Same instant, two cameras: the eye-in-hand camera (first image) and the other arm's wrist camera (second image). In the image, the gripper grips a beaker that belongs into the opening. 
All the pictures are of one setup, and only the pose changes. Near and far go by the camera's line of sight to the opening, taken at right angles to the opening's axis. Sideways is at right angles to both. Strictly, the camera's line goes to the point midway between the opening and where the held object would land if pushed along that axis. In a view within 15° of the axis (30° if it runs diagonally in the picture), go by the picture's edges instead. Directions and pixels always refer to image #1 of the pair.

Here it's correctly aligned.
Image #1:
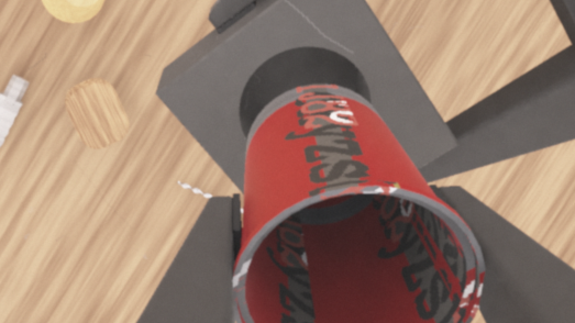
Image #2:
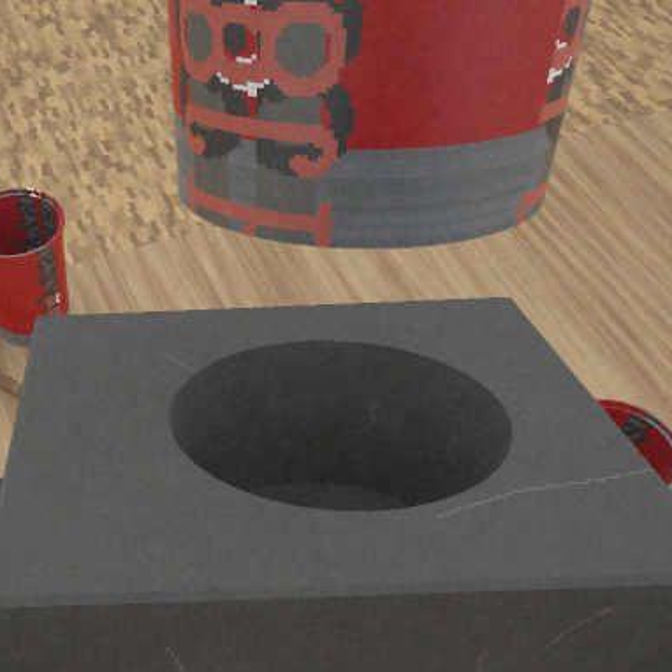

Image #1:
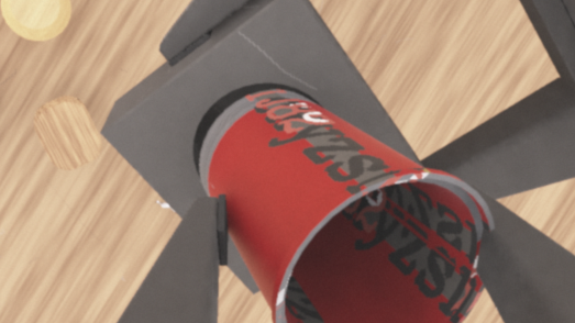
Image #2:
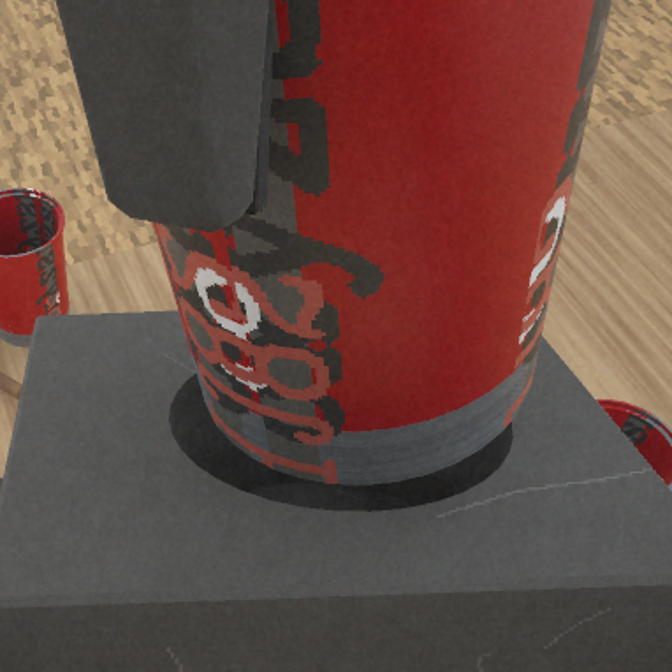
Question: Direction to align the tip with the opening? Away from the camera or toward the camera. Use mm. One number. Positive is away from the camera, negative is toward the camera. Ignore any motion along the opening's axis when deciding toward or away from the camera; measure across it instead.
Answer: 2

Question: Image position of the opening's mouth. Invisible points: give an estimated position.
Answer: [265, 152]

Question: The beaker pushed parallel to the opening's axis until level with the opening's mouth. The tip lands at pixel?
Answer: [265, 144]

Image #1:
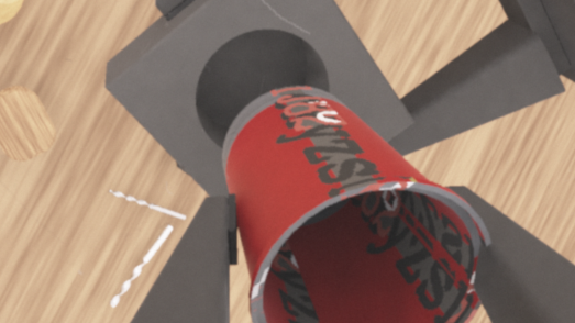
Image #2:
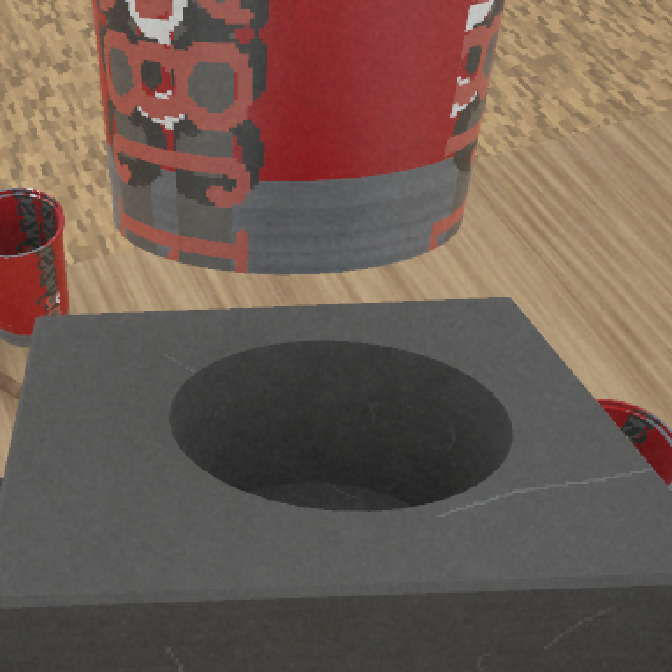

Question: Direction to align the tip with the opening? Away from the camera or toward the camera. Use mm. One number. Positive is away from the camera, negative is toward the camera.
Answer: -7

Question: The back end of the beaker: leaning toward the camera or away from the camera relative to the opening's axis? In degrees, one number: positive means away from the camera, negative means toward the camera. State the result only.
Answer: 0.0

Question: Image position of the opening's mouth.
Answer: [263, 97]

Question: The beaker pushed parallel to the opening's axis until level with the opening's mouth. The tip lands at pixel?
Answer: [270, 118]
